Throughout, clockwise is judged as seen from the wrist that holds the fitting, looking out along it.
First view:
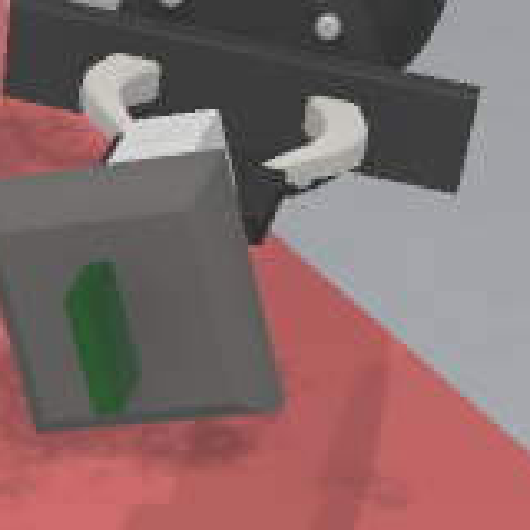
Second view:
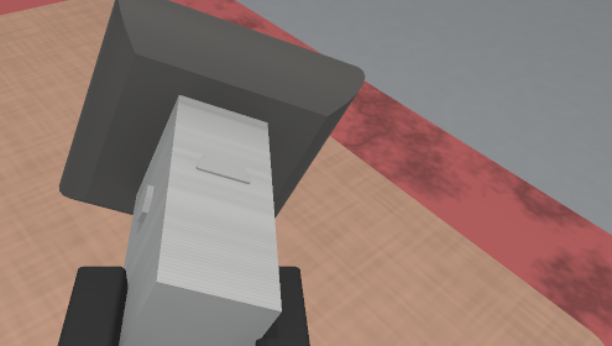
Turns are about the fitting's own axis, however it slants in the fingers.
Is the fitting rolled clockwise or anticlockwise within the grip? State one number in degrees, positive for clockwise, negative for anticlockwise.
+21

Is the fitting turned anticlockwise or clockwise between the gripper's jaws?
Clockwise
